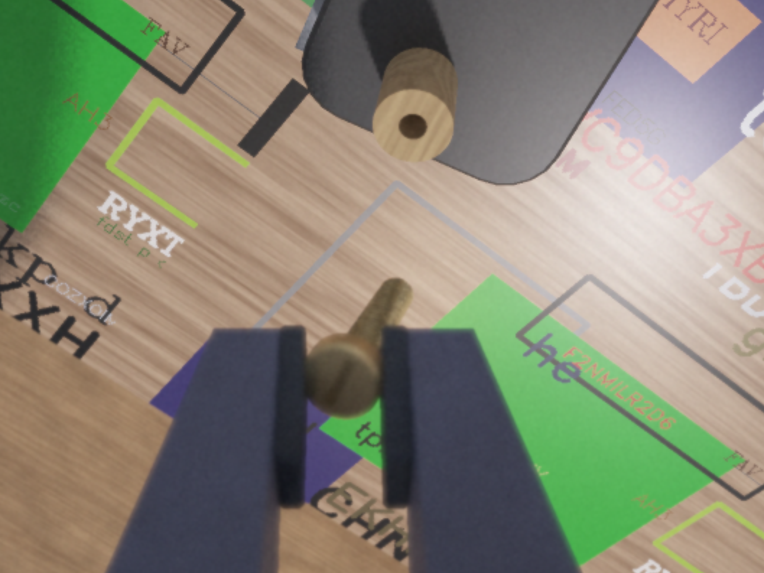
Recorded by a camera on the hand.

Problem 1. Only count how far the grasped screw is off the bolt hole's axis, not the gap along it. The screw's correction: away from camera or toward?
Away from the camera.
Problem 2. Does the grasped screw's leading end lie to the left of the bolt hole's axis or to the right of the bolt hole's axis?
Right
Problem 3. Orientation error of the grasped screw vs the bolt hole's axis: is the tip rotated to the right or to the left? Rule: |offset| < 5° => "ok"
Right
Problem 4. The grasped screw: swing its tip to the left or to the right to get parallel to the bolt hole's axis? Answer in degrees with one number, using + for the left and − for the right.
9
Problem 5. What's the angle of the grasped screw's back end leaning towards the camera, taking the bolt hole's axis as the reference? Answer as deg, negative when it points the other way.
15
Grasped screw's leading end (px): [396, 293]
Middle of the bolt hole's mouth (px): [412, 126]
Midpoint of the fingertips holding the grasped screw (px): [343, 351]
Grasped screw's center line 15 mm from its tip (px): [363, 344]
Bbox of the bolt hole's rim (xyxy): [398, 113, 427, 139]
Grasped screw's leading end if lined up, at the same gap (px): [382, 305]
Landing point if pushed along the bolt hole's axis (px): [424, 115]
